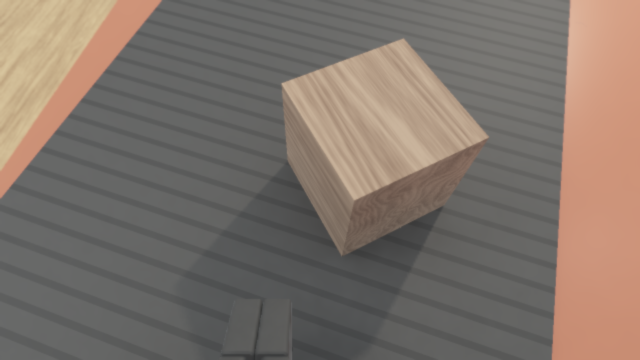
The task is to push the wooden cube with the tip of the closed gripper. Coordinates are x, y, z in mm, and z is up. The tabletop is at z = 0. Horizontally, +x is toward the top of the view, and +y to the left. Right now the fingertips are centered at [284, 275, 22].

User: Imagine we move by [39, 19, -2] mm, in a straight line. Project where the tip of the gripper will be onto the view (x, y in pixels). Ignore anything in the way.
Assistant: [223, 222]

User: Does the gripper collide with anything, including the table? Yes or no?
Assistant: No
